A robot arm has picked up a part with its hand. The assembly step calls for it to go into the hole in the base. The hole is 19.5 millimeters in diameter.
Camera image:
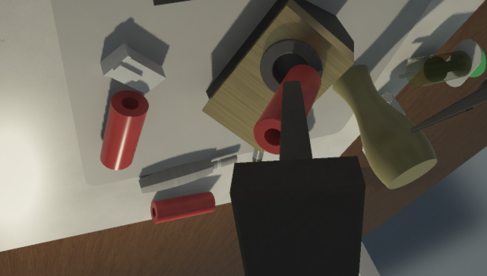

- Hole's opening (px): (290, 71)
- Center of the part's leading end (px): (303, 81)
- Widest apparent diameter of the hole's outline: 37 px
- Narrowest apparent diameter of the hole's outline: 33 px
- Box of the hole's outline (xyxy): [272, 53, 308, 87]
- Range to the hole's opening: 20.6 cm
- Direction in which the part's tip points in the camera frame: [0.24, -0.54, 0.81]
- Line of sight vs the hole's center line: 26 degrees
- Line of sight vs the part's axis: 30 degrees
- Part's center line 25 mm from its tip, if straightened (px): (298, 104)
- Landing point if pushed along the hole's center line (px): (304, 78)

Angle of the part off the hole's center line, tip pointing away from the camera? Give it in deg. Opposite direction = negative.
-2

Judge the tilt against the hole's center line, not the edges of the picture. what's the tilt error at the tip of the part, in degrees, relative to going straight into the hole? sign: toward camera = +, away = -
+2°

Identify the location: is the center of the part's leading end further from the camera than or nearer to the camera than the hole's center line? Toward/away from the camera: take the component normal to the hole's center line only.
Further

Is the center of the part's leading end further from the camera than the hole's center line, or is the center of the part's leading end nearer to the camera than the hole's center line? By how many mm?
2.1 mm further
